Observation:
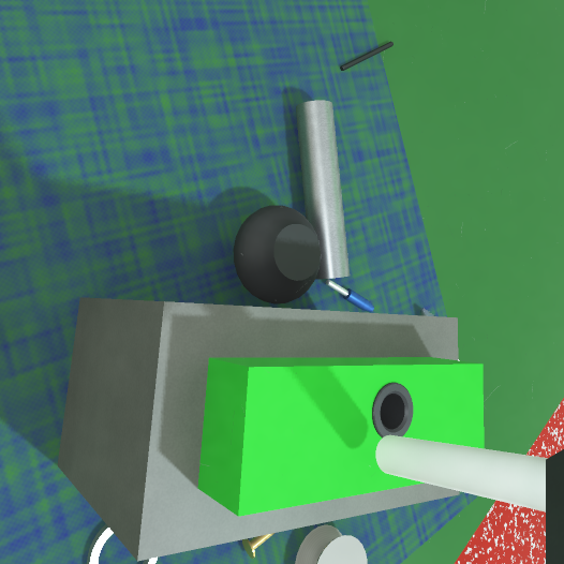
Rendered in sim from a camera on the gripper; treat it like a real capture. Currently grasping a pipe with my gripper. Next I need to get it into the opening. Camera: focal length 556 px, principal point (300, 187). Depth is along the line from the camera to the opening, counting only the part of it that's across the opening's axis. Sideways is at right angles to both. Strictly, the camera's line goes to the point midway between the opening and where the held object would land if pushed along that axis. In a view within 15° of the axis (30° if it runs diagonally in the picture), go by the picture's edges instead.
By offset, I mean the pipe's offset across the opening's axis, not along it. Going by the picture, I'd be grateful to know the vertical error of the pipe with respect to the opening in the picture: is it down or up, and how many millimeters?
Down, 13.2 mm

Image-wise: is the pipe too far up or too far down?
Too far down

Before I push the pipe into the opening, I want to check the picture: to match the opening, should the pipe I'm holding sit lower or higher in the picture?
higher

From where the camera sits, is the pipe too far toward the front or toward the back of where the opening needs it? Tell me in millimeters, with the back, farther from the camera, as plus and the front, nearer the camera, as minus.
-8.0 mm

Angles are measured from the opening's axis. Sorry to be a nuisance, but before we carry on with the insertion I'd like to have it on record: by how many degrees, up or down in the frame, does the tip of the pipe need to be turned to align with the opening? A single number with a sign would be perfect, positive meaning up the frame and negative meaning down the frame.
+5.0°

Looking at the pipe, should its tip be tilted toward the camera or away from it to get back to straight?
toward

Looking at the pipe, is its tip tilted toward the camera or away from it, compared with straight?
away
